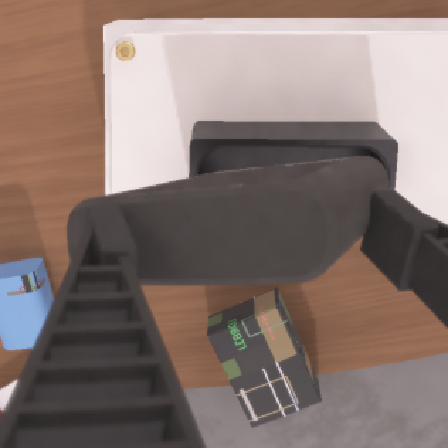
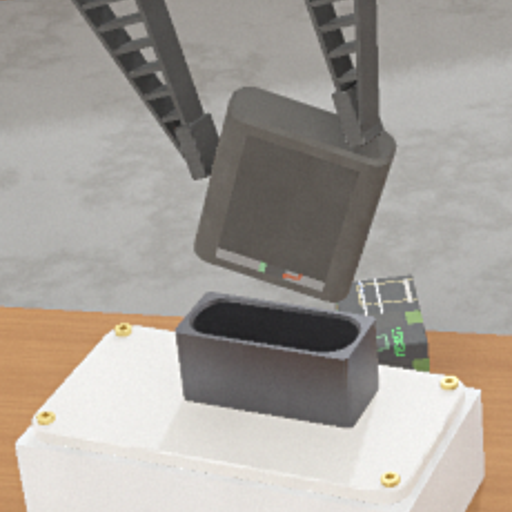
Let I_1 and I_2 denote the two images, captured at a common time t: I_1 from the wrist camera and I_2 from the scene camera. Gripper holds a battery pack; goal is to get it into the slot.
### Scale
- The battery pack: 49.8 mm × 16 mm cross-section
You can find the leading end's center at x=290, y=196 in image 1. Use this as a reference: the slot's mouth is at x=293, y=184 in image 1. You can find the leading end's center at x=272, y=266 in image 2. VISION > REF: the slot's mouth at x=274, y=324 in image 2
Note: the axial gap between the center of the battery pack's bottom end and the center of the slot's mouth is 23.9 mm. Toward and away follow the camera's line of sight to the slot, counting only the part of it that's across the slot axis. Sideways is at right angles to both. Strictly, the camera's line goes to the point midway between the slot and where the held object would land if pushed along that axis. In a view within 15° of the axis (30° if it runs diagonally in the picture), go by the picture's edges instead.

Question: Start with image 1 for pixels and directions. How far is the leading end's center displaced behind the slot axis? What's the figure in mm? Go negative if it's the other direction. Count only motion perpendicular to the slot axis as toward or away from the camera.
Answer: -4.6

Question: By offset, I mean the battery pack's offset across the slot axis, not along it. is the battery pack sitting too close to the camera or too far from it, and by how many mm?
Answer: too close to the camera, 4.6 mm

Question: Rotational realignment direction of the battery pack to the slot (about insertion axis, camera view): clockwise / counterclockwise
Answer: clockwise

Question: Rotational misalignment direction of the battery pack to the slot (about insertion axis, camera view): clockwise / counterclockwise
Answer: counterclockwise

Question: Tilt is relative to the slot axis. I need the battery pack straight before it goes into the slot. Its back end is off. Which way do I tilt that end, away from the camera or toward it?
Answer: Away from the camera.

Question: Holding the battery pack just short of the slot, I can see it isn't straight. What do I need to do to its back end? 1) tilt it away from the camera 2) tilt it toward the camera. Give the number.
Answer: 1

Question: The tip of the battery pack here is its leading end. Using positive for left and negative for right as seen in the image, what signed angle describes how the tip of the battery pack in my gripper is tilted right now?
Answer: -16.7°

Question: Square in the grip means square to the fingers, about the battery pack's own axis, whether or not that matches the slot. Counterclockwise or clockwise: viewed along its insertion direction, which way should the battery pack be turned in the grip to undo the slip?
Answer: It should be turned clockwise in the grip.

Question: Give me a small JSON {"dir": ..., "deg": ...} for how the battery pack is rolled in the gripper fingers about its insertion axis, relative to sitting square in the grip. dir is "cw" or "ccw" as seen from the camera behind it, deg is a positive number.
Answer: {"dir": "ccw", "deg": 6.8}

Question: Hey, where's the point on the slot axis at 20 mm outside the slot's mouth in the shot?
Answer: x=300, y=206

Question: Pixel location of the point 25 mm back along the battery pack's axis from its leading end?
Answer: x=259, y=210

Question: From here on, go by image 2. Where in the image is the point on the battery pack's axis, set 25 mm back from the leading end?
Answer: x=288, y=211

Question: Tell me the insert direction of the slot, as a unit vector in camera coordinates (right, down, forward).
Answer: [0.03, 0.87, 0.50]

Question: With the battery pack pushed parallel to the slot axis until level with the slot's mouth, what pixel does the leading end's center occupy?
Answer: x=279, y=332

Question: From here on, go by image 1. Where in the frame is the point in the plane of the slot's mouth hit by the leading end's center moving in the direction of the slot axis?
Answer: x=283, y=171

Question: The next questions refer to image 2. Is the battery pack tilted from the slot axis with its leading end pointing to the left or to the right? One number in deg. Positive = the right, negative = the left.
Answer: -14.8

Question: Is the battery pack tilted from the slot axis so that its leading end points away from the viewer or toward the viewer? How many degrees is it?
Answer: 18.1° away

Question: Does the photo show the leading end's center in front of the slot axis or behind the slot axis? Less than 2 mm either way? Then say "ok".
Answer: In front

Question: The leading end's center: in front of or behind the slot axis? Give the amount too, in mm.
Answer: 4.8 mm in front
